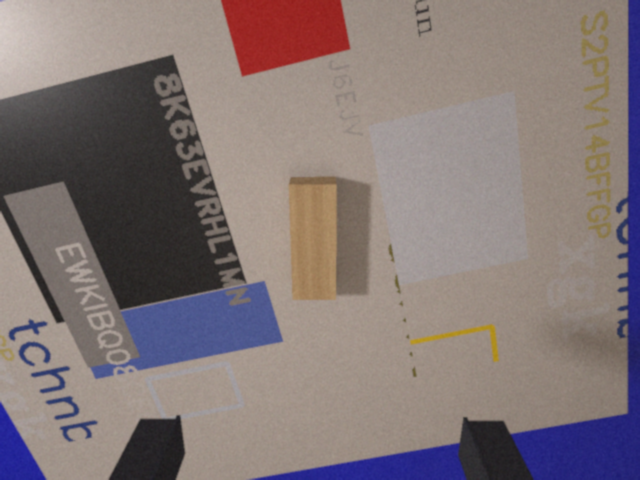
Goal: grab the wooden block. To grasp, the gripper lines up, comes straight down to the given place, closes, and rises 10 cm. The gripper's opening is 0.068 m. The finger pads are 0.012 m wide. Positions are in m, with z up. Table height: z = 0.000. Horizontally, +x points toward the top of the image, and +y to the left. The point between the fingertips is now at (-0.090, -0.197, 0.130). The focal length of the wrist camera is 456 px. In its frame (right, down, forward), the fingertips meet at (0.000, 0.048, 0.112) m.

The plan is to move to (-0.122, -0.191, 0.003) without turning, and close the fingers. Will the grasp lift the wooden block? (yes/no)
no
